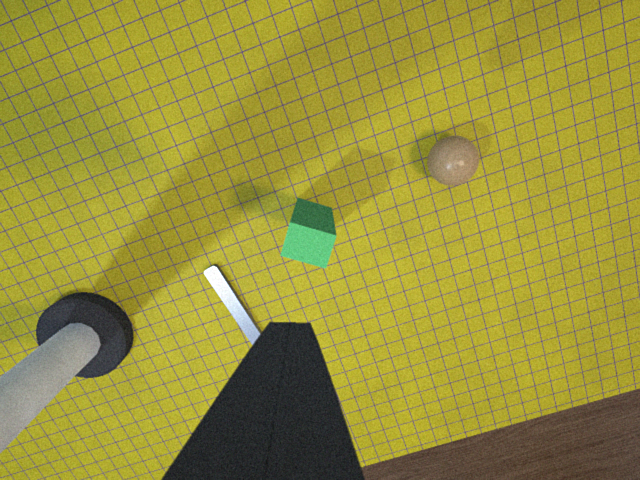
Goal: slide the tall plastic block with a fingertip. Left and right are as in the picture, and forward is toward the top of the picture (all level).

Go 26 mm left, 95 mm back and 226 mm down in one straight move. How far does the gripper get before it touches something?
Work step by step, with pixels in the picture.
Path of the gripper's tip: (290, 337) to (282, 304)
Height above the table: 238 mm to 13 mm
Nothing is in the way.
Answer: All the way
